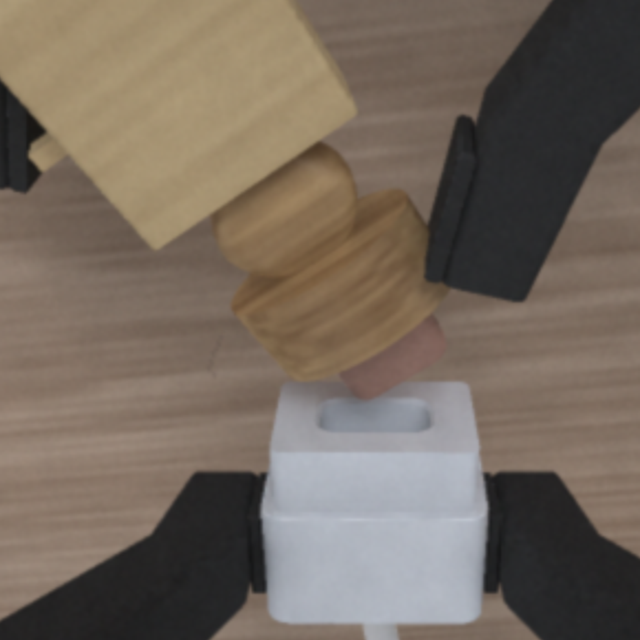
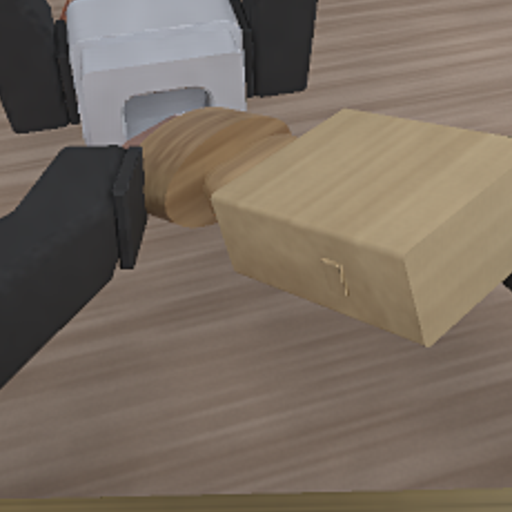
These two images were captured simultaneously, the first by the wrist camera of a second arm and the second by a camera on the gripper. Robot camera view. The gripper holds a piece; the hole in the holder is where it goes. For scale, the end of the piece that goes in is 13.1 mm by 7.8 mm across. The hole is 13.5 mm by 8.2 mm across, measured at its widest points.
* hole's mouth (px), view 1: x=375, y=414
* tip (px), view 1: x=399, y=362
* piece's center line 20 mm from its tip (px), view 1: x=309, y=241
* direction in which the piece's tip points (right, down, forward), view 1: [0.51, 0.58, 0.64]
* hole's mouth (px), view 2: x=168, y=116
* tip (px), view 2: x=155, y=150
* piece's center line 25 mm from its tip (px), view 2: x=262, y=179
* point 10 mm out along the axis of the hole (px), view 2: x=176, y=150
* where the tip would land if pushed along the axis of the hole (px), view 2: x=151, y=129
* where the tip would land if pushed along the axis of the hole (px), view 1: x=398, y=407
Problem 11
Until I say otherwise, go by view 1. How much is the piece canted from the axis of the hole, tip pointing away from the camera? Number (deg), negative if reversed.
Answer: 17
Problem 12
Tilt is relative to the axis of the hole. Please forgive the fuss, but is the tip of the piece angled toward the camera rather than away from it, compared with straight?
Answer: No
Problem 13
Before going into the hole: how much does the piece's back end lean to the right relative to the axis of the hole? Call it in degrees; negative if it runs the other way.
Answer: -30
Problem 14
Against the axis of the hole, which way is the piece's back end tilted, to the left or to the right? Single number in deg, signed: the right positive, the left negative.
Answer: -30
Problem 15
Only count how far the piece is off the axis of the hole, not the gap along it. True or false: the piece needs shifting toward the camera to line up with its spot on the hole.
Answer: True
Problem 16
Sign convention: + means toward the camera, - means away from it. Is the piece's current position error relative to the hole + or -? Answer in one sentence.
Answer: The error is -.
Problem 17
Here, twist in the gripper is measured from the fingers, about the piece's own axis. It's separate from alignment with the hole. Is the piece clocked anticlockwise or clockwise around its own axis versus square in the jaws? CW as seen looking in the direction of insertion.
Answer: anticlockwise
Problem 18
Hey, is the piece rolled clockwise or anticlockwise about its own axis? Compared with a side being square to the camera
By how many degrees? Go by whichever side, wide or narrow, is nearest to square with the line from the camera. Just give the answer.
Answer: clockwise, 11°
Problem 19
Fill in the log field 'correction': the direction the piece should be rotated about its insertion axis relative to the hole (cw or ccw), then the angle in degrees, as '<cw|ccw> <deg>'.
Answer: cw 7
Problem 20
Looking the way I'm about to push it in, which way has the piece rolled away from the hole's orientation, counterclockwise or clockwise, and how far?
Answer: Counterclockwise, 7°.
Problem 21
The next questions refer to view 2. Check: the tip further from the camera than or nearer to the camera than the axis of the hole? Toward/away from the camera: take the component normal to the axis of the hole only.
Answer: further
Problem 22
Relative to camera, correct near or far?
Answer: Near
